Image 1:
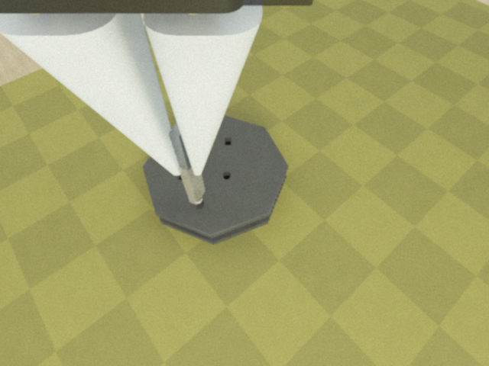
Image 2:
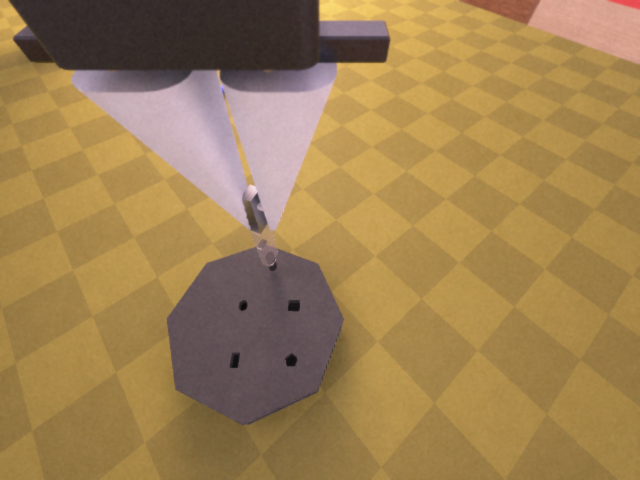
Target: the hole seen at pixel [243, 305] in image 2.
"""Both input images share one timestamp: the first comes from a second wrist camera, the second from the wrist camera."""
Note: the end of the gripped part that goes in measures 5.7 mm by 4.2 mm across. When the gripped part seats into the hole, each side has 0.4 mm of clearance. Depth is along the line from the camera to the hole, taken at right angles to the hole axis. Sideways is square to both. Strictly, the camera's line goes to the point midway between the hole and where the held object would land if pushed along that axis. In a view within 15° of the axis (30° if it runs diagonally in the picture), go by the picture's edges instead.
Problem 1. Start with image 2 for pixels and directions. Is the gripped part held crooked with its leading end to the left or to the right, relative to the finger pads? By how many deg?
0 degrees
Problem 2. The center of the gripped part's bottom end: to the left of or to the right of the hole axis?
right
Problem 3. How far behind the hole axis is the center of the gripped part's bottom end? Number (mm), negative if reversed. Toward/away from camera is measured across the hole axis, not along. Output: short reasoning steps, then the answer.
Image 2: leading end at (273, 267), hole at (243, 305)
Image 1: leading end at (200, 205), hole at (226, 175)
Let g be the gap along the axis, d the offset away from image 2's camera, and s the offset to the right in image 2
s ≈ 24.6 mm
In image 2 it looks 9.6 mm out along the axis: 0.41 g + 0.9 d - 0.16 s = 9.6
In image 1 it looks -16.9 mm out along the axis: 0.55 g - 0.79 d - 0.28 s = -16.9
Solving: g = 2.1 mm, d = 14.1 mm
Final answer: 14.1
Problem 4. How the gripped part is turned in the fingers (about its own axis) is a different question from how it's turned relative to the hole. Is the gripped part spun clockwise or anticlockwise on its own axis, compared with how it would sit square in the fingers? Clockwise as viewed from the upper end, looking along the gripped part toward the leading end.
clockwise
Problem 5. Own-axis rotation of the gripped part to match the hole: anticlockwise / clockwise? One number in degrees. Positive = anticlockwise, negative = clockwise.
24
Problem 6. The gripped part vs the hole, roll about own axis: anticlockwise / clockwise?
clockwise
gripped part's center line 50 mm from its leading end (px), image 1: (186, 156)
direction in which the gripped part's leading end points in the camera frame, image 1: [0.00, 0.53, 0.85]
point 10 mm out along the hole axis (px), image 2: (239, 299)
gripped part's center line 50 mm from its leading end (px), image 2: (258, 219)
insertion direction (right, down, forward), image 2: [-0.01, 0.55, 0.84]
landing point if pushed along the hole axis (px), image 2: (273, 268)
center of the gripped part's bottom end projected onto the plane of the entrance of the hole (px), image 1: (200, 207)
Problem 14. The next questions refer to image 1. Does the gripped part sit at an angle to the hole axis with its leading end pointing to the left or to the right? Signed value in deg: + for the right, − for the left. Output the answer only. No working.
-1
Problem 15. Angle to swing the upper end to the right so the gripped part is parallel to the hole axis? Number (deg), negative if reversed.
-1
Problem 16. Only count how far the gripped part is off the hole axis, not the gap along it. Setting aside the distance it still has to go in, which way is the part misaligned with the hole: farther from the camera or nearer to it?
Nearer
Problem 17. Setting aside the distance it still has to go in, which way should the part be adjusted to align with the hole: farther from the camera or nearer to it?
Farther
